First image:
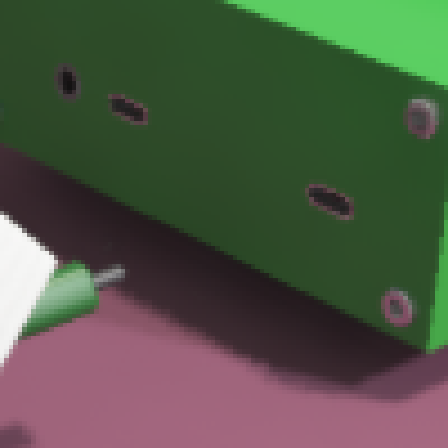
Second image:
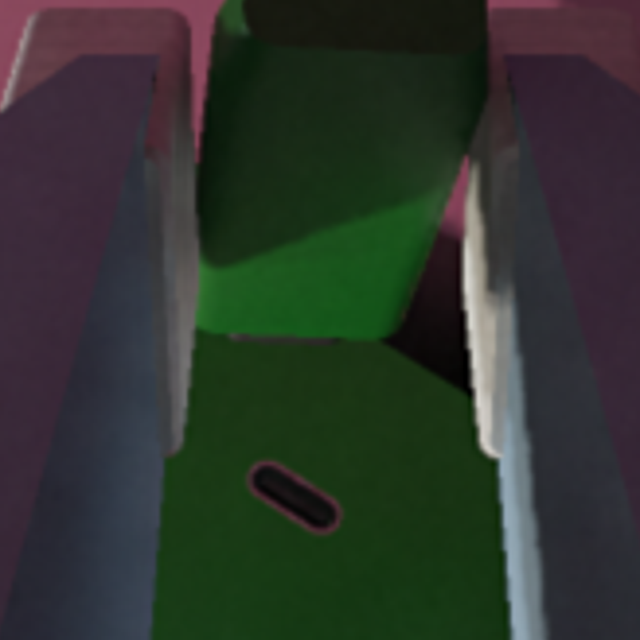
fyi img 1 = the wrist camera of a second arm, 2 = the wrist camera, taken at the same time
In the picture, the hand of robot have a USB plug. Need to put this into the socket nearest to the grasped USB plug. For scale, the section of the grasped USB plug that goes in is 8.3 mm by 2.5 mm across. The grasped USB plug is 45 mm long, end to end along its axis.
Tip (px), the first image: [110, 277]
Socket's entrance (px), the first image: [330, 200]
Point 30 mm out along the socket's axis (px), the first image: [187, 250]
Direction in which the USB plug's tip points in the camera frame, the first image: [0.75, -0.30, 0.59]
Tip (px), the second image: [284, 327]
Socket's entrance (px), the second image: [294, 497]
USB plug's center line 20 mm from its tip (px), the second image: [314, 208]
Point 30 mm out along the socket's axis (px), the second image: [287, 392]
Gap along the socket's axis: 44.5 mm
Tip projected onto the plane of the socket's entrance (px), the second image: [295, 497]
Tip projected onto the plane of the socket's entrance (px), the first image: [330, 200]
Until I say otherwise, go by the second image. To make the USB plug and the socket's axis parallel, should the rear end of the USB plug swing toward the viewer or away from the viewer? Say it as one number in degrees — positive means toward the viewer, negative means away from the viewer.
0.9
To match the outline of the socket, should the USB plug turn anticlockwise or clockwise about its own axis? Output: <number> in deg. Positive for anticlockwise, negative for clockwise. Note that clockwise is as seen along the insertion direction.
-34.0
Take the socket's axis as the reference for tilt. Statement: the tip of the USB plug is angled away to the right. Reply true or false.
false
